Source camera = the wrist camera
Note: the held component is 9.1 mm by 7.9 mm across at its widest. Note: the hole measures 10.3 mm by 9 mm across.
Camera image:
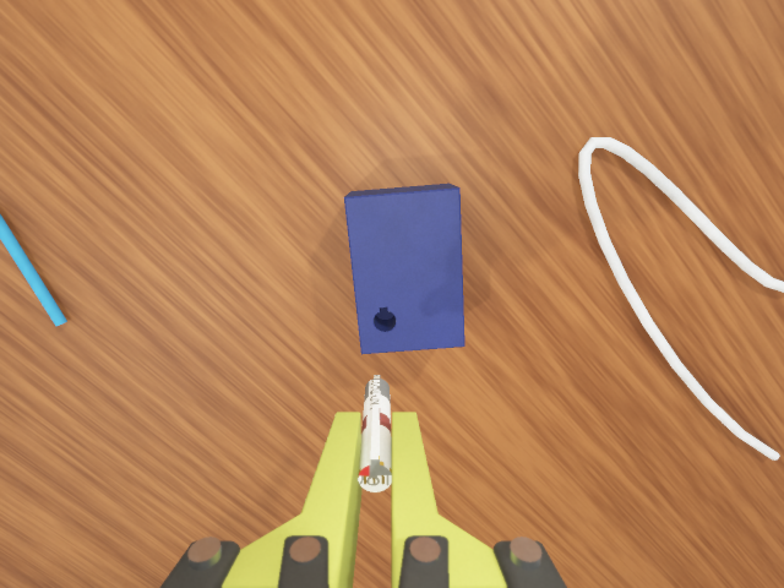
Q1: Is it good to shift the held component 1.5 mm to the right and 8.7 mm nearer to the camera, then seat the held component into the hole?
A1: Not yet. Roll the held component 5 deg anticlockwise, as seen from its tail end. Then make that move, and guide it straight in.
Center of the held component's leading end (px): [377, 389]
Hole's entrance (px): [384, 321]
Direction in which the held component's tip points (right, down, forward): [-0.02, -0.30, 0.95]
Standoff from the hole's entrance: 37.9 mm
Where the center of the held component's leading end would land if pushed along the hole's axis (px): [380, 341]
